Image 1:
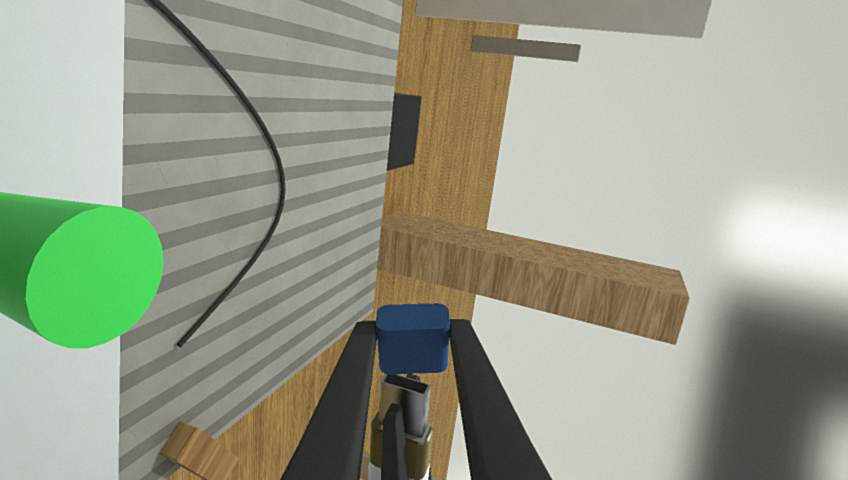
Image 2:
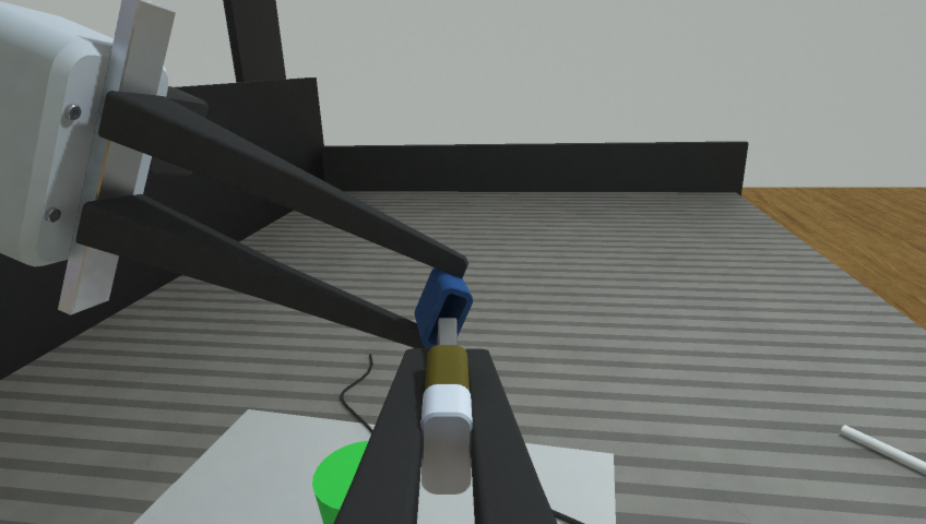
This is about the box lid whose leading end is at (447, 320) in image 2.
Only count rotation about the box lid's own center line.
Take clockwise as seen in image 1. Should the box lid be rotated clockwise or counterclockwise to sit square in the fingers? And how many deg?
Clockwise, 1 deg
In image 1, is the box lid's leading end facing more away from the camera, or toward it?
Away
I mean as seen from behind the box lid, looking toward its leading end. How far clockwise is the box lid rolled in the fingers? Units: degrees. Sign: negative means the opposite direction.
-1
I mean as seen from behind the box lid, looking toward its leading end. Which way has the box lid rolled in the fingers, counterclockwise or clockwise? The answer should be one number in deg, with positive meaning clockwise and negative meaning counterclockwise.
-1
